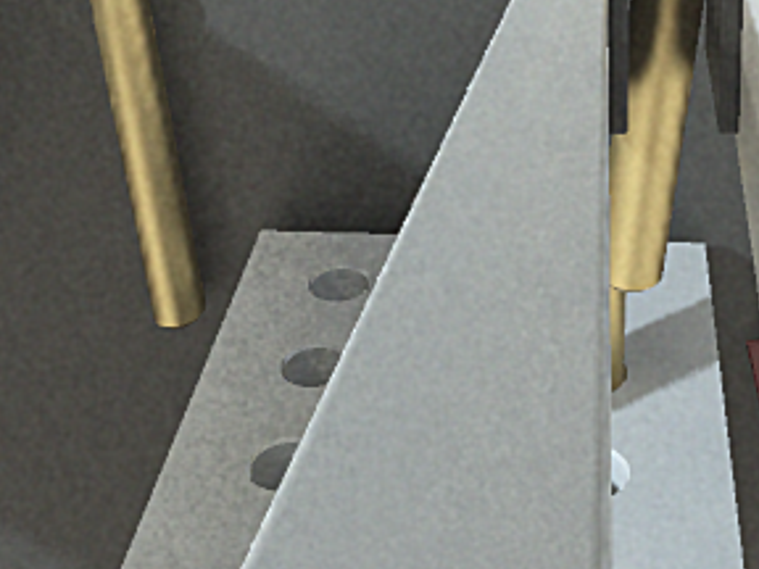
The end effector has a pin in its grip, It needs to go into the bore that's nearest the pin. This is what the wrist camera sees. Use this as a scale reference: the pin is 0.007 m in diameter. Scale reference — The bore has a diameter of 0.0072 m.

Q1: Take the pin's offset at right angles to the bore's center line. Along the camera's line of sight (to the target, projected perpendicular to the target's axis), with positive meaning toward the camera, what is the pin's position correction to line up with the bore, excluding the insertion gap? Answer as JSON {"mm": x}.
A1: {"mm": 1}
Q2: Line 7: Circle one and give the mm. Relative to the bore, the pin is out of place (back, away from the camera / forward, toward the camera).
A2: Back, away from the camera, 1 mm
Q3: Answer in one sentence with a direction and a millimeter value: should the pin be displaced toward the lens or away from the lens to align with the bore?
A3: It should be displaced 1 mm toward the lens.
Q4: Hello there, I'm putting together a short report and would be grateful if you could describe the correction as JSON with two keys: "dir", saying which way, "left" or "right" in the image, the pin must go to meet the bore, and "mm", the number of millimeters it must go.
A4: {"dir": "left", "mm": 3}
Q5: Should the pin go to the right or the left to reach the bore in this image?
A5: The left
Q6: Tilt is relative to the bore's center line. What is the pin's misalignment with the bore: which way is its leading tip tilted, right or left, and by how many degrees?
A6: Left, 4.9 degrees
